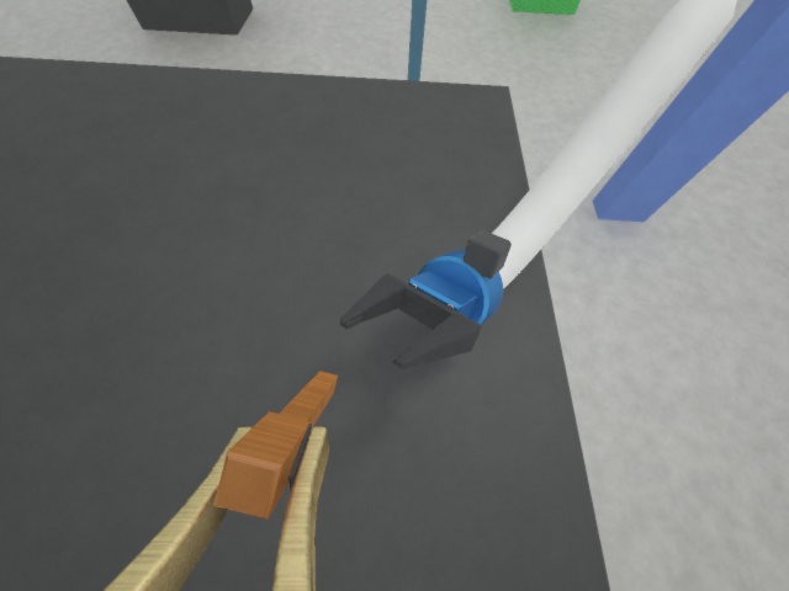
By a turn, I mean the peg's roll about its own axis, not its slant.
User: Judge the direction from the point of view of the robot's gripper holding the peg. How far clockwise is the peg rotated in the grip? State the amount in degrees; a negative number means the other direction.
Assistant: +14
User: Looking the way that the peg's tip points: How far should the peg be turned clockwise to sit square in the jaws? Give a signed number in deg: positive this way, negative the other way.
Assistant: -14
